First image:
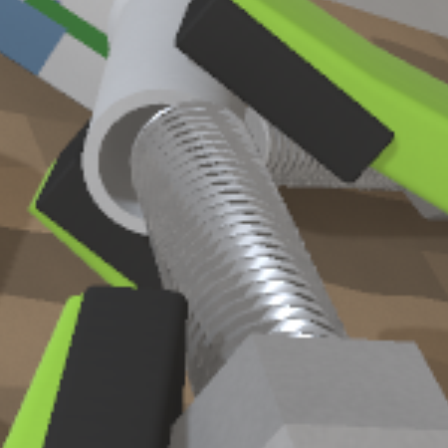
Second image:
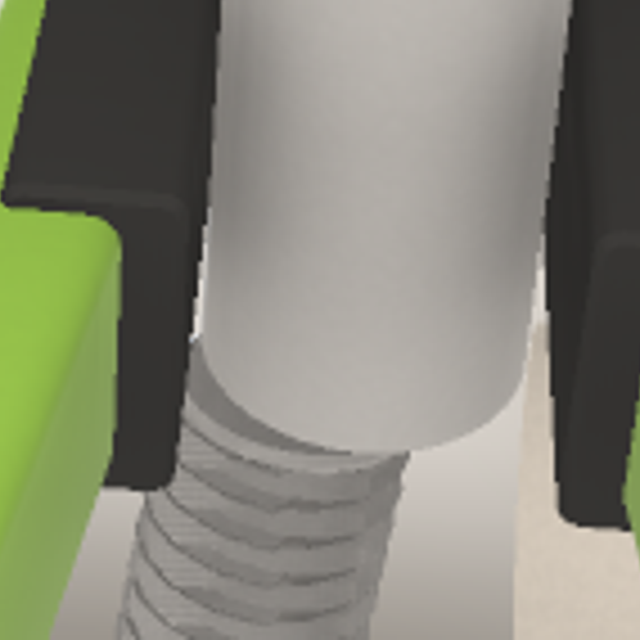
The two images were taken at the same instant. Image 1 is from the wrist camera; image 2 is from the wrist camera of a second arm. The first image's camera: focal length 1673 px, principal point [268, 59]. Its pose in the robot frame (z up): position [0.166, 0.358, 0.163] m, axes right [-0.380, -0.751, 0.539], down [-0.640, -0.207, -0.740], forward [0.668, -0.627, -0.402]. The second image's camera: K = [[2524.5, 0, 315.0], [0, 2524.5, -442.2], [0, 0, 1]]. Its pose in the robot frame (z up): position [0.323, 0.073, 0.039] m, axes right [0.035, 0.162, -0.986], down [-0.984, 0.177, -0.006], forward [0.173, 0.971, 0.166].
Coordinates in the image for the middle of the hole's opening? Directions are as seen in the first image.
[162, 164]
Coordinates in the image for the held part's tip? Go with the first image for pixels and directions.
[192, 157]
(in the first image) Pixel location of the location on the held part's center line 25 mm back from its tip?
[226, 247]
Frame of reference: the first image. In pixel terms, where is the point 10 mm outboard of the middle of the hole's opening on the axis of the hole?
[157, 197]
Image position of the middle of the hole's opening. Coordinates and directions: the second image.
[363, 337]
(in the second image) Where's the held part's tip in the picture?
[294, 384]
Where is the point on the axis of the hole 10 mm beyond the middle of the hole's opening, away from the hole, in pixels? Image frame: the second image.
[351, 465]
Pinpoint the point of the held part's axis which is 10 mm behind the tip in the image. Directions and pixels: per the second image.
[264, 525]
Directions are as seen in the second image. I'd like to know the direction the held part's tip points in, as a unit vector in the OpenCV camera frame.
[0.19, -0.95, -0.23]
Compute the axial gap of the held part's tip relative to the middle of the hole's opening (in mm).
2.7 mm
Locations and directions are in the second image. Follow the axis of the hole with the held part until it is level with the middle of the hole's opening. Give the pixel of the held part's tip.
[297, 349]
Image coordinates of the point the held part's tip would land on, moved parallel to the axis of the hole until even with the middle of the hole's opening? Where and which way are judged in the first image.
[193, 148]
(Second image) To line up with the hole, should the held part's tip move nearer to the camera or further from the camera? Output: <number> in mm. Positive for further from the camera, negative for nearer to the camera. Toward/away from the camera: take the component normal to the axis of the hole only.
1.7
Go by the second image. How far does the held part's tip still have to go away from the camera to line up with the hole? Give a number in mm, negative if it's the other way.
1.7
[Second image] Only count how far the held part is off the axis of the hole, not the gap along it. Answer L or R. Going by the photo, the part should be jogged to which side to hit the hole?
R
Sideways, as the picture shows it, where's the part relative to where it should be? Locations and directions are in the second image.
Too far left
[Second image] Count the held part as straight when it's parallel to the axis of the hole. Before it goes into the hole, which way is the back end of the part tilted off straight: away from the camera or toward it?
The back end is tilted 9° toward the camera.
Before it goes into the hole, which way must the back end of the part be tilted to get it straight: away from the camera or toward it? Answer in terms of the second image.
The back end must be tilted 9° away from the camera.
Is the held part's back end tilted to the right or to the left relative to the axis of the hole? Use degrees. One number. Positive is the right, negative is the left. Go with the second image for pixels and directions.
-7
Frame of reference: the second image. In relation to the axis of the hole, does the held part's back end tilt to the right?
No
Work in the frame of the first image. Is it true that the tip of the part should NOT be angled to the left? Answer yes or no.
yes
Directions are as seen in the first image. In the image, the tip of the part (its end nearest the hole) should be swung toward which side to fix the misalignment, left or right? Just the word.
right
